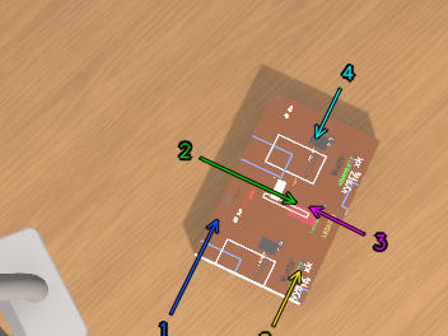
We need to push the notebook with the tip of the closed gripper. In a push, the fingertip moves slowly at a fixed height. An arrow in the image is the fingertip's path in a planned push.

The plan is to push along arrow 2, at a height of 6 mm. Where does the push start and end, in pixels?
From (200, 158) to (294, 202)

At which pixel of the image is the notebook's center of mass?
(287, 198)

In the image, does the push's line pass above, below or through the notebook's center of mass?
Through it

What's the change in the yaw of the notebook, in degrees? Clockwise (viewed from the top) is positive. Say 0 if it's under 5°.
0
